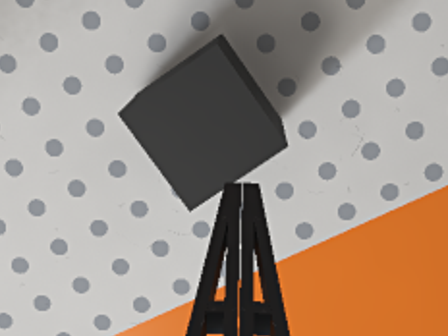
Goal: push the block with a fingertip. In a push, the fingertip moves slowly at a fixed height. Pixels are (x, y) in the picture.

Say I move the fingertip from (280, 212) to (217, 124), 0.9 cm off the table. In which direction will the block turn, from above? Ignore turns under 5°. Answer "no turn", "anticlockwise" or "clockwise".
no turn

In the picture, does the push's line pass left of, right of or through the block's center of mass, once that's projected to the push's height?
Through it

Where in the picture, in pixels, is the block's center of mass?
(206, 116)

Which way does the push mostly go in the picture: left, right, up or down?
up
